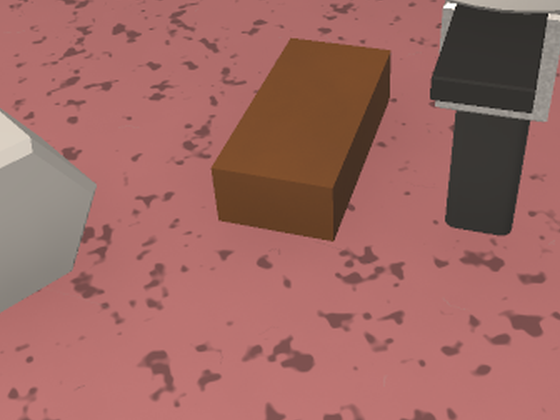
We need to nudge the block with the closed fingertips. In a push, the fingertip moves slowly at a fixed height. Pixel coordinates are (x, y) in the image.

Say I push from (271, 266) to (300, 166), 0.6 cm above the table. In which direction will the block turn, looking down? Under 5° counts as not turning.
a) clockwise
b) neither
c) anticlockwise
b
